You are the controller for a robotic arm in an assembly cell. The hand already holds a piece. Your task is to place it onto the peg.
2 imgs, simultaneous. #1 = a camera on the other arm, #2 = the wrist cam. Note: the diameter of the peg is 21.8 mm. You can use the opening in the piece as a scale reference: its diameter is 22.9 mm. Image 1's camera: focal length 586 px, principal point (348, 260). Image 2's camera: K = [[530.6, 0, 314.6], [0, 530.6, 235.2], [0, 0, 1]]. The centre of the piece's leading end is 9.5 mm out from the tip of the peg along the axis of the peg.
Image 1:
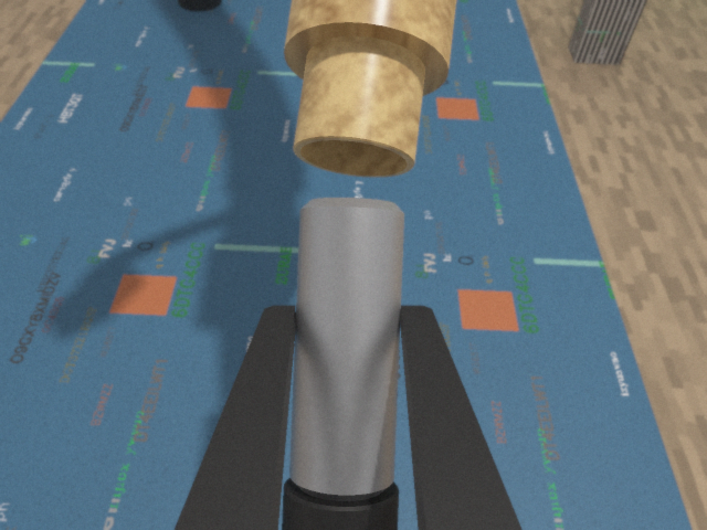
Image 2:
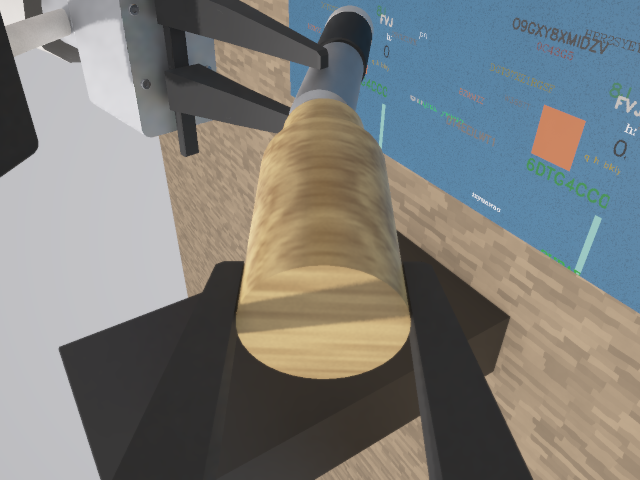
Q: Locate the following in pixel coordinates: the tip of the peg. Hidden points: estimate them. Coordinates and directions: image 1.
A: (352, 202)

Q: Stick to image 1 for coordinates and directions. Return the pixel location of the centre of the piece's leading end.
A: (353, 159)

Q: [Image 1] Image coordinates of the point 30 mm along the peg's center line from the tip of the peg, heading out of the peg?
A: (358, 59)

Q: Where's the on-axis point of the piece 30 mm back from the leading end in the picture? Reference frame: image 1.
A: (370, 28)

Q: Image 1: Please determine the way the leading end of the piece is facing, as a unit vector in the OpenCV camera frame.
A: [-0.13, 0.98, -0.13]

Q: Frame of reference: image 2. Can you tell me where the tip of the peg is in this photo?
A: (319, 123)

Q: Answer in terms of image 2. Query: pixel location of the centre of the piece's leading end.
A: (323, 135)

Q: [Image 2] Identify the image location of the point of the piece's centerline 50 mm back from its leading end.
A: (323, 239)

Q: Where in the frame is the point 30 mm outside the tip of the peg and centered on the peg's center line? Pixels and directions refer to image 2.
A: (306, 166)

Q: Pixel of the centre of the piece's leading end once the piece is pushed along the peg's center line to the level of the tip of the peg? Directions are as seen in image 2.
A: (327, 123)

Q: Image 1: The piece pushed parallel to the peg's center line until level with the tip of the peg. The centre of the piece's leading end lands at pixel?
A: (351, 203)

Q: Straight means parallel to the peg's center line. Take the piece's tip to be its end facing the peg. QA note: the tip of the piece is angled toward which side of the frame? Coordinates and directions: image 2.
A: Left

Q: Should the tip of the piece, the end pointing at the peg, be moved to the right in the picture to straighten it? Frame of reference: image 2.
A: Yes

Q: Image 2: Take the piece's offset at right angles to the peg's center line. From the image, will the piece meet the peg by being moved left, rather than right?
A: Yes

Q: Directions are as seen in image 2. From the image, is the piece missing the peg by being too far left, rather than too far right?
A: No

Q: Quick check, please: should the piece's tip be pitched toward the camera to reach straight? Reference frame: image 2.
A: No

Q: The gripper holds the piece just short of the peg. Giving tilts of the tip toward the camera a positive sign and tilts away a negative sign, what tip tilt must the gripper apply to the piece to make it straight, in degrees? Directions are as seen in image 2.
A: -3.1°

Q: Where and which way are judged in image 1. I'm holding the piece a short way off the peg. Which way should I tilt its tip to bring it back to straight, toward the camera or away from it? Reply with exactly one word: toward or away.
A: away

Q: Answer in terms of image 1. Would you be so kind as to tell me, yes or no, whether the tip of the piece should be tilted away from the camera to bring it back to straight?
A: Yes

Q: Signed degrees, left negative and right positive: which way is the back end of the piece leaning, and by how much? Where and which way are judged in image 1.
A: +5.1°

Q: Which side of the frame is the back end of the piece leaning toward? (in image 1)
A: Right
